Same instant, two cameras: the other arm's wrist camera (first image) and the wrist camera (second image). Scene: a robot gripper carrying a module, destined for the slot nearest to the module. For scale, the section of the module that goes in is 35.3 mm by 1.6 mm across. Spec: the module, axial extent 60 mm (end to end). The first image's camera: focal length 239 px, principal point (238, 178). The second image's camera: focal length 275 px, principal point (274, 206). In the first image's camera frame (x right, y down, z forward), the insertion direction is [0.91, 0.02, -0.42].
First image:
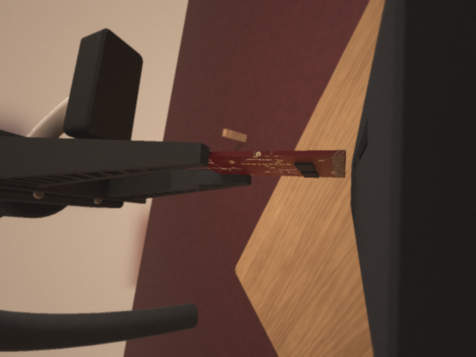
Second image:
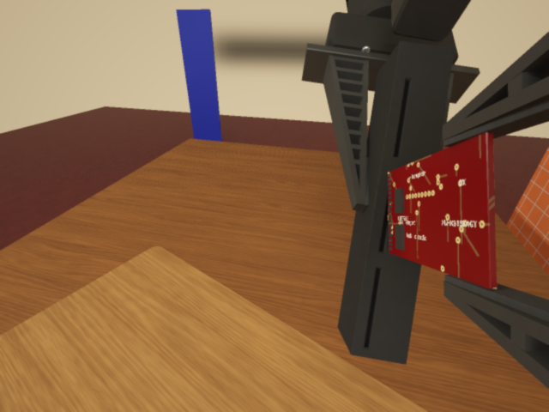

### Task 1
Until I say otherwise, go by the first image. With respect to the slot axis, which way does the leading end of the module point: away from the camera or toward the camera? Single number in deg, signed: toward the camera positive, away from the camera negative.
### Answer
0
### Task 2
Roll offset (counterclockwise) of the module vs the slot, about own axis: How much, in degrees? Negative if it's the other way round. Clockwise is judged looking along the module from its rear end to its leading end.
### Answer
+9
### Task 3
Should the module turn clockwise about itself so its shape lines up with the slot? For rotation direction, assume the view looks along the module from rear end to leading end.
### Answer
Yes
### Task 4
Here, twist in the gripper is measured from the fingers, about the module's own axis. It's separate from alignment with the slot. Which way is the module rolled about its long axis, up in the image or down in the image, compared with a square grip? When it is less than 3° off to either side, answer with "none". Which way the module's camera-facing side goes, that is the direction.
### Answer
none
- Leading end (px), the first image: (345, 166)
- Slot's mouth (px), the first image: (353, 166)
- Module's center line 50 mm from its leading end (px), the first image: (220, 164)
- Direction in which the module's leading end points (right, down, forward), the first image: [0.91, 0.04, -0.41]
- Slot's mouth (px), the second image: (387, 212)
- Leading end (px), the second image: (389, 212)
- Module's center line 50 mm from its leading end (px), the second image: (463, 210)
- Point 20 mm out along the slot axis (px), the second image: (408, 212)
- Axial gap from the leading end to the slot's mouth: 3 mm
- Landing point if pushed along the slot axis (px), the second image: (387, 212)
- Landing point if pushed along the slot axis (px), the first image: (353, 166)
